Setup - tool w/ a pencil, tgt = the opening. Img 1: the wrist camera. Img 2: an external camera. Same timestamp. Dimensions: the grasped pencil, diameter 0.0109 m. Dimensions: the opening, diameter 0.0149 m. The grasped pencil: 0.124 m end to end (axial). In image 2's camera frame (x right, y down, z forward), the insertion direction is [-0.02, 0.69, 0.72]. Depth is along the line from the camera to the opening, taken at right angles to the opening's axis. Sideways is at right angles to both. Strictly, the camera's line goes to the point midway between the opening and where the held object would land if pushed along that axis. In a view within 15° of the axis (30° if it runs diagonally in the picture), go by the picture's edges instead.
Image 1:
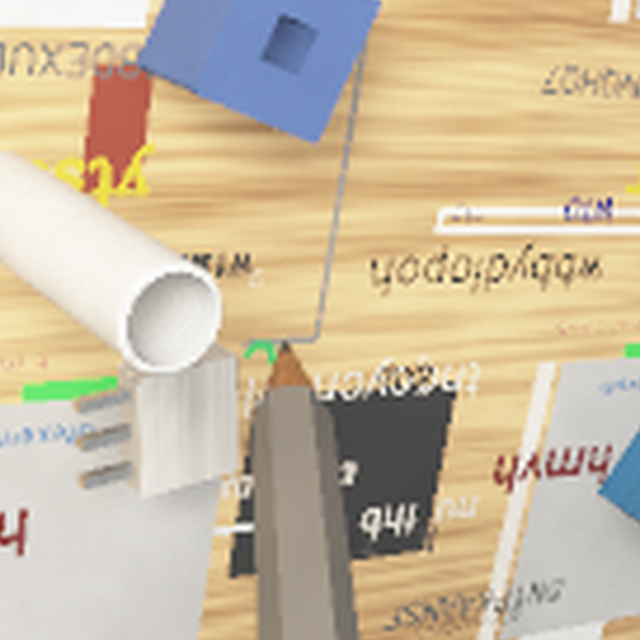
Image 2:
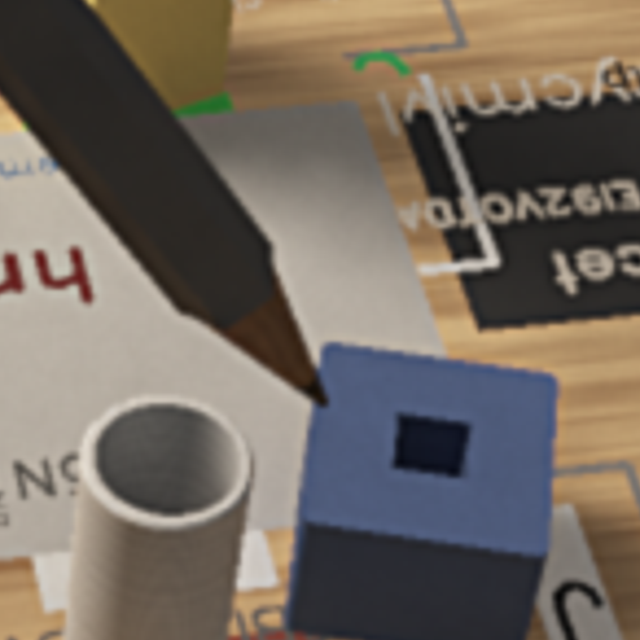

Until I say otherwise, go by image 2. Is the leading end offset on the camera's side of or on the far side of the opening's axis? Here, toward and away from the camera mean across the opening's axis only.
Far side

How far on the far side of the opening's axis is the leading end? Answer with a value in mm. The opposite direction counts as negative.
+3.2

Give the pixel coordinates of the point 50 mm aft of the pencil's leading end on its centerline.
(115, 140)

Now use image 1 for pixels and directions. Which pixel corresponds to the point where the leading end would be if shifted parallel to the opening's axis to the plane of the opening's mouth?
(256, 325)

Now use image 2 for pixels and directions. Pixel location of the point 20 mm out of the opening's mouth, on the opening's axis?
(183, 324)

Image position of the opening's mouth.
(167, 459)

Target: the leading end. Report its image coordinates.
(324, 403)

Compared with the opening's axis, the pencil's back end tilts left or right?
Left

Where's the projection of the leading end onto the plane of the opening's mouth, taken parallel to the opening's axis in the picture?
(315, 456)

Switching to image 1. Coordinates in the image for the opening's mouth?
(172, 319)

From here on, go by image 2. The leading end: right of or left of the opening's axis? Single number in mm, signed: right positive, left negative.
+14.5

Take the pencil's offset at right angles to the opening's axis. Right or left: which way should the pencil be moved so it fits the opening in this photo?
left

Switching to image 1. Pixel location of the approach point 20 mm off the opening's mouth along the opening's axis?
(242, 369)

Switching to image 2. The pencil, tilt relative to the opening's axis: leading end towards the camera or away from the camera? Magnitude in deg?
Away, 15 deg

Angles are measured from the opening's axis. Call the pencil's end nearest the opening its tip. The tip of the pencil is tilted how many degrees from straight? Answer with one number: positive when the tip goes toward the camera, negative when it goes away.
-15°

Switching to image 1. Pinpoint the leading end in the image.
(285, 344)
